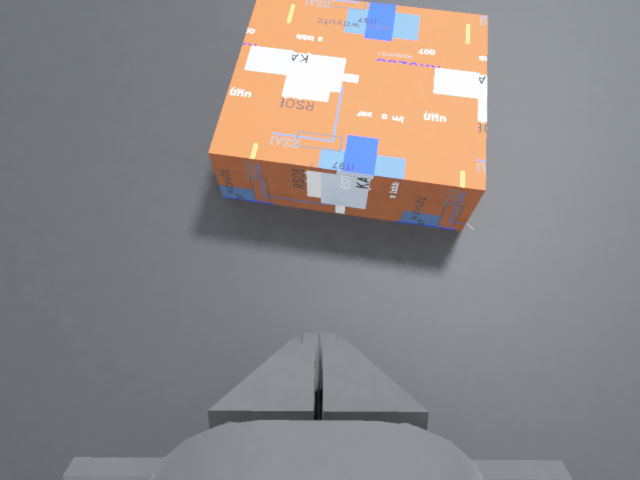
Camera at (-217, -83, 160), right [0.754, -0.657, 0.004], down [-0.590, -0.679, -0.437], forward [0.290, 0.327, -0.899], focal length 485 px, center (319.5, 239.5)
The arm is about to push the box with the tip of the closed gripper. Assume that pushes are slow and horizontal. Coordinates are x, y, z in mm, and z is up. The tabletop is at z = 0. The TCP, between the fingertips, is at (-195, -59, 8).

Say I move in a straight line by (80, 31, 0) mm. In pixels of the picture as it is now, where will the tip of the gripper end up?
(424, 159)

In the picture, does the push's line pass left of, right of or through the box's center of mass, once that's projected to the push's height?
Right of it

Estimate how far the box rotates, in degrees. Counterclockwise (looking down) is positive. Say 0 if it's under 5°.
24
